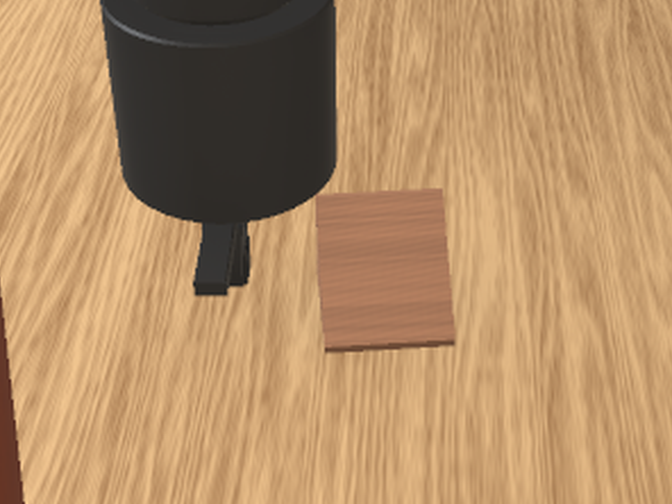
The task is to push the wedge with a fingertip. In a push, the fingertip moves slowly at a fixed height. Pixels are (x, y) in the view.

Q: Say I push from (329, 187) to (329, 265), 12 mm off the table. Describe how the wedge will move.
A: It slides, and turns counterclockwise by about 45° (seen from above).
